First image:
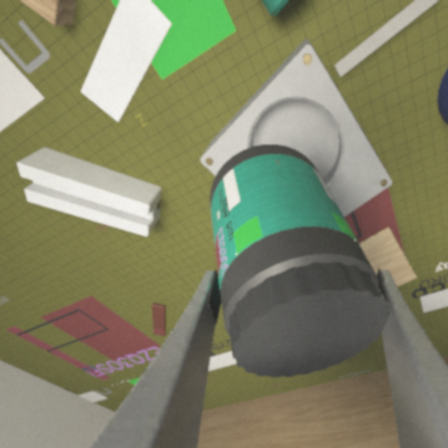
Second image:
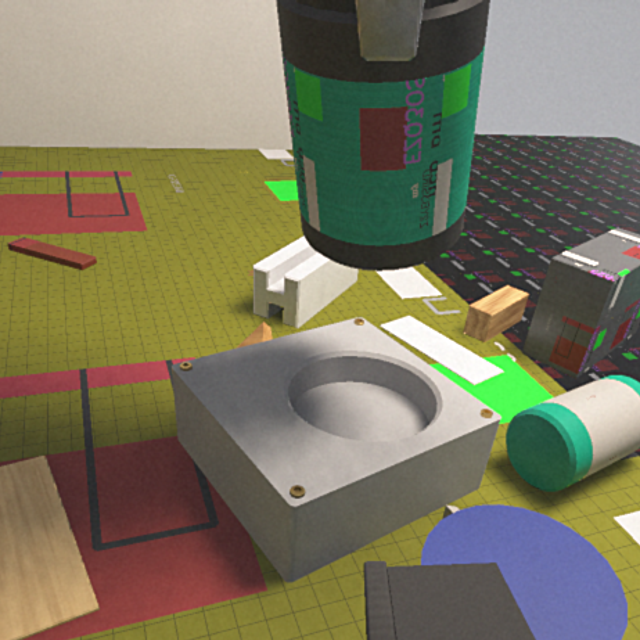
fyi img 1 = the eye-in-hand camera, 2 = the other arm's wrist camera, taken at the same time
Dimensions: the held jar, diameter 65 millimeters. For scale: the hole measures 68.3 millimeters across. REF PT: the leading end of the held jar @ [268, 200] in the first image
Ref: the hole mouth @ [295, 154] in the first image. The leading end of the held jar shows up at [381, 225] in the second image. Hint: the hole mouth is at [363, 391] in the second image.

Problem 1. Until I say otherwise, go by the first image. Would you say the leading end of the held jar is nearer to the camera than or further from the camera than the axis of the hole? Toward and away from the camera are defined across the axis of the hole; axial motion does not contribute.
Further
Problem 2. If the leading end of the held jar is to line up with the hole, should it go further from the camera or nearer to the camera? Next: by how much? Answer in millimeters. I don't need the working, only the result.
2.9 mm nearer
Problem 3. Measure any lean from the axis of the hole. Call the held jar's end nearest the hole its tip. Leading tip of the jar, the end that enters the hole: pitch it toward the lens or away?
Away
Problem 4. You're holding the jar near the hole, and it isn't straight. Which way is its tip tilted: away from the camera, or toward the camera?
toward
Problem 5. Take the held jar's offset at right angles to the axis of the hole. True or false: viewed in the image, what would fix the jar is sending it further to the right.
True
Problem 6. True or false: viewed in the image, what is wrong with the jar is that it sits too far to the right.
False
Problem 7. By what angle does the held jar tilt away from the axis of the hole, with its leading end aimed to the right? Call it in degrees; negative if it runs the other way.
-15
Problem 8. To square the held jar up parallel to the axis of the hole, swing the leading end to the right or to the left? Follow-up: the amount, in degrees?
15 deg right
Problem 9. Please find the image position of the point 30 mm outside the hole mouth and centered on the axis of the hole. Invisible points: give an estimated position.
[295, 170]
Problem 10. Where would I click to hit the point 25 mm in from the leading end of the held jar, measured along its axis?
[276, 227]
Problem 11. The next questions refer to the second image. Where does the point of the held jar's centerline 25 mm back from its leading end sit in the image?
[382, 165]
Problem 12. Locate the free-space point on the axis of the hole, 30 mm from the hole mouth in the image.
[371, 332]
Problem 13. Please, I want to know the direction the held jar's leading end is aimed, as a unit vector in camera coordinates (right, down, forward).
[0.04, 0.64, 0.77]
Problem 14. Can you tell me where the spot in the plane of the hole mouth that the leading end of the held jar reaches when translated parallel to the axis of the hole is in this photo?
[362, 372]
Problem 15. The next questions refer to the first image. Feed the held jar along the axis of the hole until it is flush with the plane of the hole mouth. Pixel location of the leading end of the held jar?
[274, 156]
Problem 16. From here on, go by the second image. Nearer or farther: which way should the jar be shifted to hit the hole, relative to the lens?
Nearer
